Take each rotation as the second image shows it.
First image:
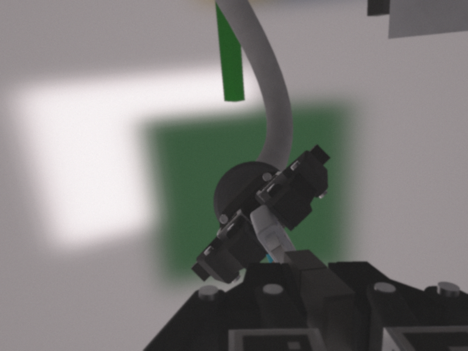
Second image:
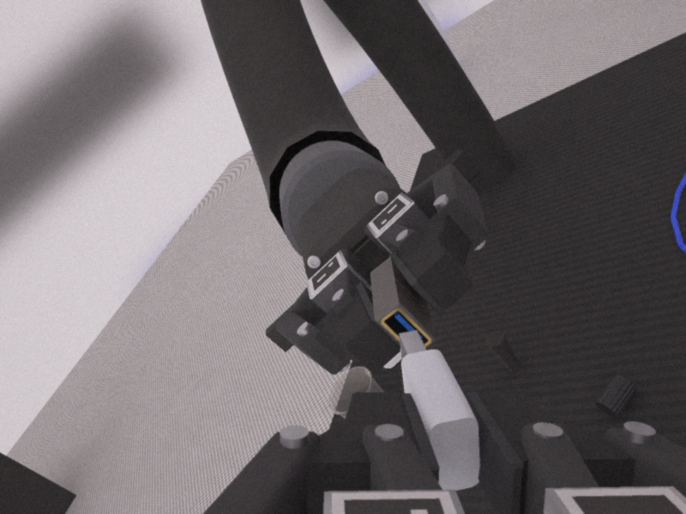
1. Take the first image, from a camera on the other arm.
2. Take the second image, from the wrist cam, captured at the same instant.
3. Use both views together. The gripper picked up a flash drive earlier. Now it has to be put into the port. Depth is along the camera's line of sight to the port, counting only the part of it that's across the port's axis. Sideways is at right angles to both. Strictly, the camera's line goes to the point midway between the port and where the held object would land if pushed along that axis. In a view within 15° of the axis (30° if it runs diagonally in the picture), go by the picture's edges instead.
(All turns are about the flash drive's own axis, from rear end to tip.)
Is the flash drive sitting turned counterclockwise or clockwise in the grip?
Counterclockwise
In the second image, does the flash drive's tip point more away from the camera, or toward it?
Away
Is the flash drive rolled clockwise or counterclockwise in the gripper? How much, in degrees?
Counterclockwise, 8.8°
